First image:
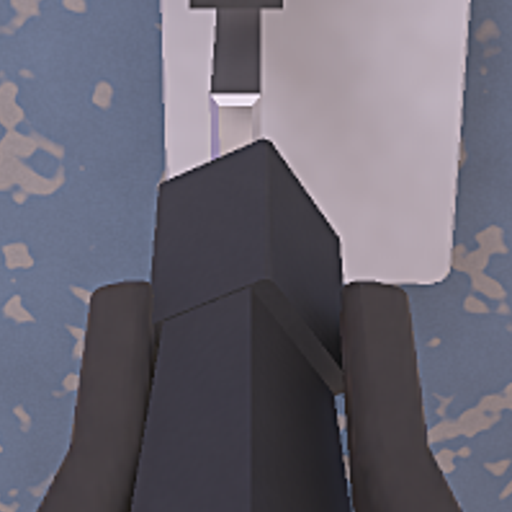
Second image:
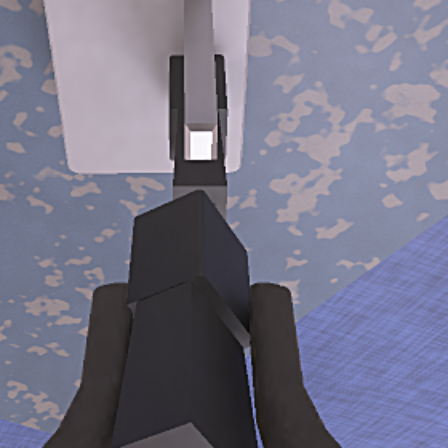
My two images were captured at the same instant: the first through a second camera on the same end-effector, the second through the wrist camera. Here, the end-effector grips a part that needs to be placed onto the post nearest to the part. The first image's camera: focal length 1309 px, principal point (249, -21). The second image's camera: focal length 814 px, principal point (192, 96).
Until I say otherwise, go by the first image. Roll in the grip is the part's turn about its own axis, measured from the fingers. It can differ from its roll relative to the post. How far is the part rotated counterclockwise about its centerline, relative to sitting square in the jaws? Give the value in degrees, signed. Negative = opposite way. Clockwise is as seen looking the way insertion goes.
29.4

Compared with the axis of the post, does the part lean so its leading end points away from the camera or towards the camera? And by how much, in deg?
Towards, 9.2 degrees

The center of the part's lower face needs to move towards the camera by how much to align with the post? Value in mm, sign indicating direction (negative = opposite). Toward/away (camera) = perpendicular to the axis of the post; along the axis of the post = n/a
-1.7

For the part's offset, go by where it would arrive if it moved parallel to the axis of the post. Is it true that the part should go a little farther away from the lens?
Yes

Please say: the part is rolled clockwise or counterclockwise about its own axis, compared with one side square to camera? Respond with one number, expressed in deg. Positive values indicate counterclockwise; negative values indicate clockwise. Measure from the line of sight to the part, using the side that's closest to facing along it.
29.3

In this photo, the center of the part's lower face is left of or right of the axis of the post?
Right

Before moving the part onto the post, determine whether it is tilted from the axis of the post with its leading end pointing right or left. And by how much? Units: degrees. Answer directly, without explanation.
Left, 0.8 degrees

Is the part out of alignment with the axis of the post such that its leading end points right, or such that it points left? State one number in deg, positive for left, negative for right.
0.8

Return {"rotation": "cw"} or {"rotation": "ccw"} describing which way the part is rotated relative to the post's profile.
{"rotation": "ccw"}

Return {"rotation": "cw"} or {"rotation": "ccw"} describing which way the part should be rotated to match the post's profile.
{"rotation": "cw"}

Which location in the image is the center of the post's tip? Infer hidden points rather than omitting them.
(235, 133)

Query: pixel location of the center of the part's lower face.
(250, 212)

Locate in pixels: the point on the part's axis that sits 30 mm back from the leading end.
(250, 466)

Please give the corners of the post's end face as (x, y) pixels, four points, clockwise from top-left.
(219, 106), (251, 106), (251, 160), (219, 160)

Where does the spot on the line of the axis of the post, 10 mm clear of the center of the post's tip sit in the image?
(233, 180)

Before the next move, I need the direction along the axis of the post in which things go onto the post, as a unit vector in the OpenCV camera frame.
[0.01, -0.40, 0.92]

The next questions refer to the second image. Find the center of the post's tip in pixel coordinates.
(201, 145)

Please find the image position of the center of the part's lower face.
(191, 235)

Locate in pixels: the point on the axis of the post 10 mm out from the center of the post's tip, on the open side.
(202, 188)

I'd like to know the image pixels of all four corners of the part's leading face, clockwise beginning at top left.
(131, 217), (201, 186), (249, 253), (181, 280)

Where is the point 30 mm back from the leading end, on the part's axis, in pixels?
(191, 392)

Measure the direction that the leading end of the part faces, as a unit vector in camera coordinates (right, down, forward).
[0.00, -0.54, 0.84]

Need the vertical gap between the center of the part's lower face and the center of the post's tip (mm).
18.7 mm

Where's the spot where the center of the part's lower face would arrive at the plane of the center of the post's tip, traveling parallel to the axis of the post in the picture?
(190, 152)

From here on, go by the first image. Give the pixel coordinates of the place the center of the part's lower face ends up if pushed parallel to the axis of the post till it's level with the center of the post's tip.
(252, 120)

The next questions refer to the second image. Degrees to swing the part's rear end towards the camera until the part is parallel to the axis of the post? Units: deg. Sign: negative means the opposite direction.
-9.2
